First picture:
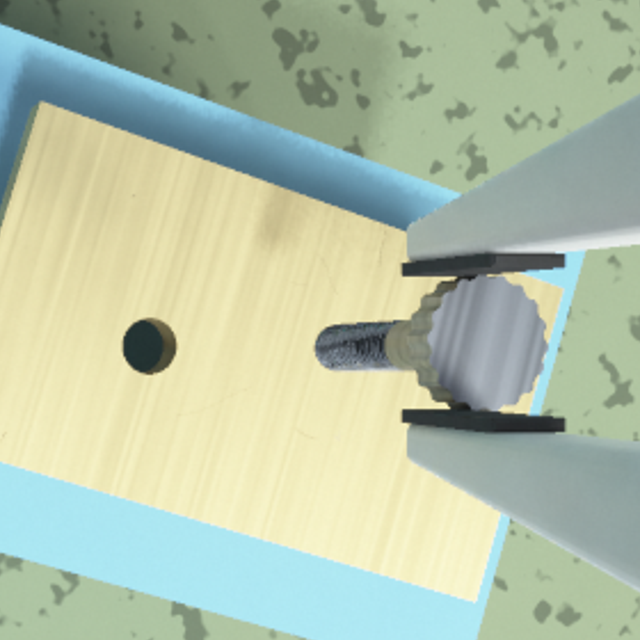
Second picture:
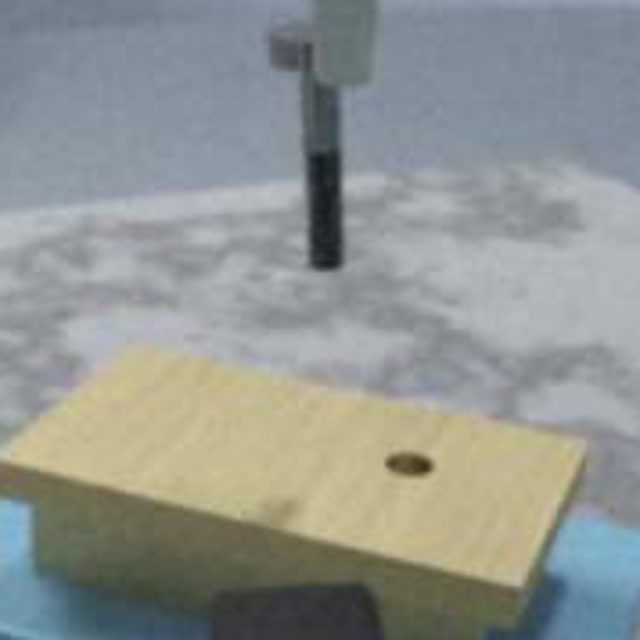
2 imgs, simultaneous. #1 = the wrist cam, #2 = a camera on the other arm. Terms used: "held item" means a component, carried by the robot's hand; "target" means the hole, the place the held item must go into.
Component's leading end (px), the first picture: [334, 348]
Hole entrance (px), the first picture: [149, 346]
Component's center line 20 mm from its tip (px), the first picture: [457, 343]
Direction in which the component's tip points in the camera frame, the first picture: [-0.34, 0.02, 0.94]
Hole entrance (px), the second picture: [409, 464]
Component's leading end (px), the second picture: [325, 266]
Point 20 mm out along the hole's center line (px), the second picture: [426, 289]
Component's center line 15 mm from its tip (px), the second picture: [321, 122]
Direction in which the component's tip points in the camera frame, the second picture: [0.07, 0.89, 0.44]
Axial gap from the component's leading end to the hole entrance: 21.6 mm
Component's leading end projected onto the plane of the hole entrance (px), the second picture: [313, 456]
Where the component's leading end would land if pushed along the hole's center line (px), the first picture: [252, 347]
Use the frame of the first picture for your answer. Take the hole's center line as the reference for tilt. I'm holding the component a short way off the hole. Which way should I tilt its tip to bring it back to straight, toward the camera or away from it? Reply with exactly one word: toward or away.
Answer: away
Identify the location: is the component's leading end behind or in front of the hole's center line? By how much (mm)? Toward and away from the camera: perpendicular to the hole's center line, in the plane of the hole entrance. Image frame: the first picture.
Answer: Behind, 10.2 mm
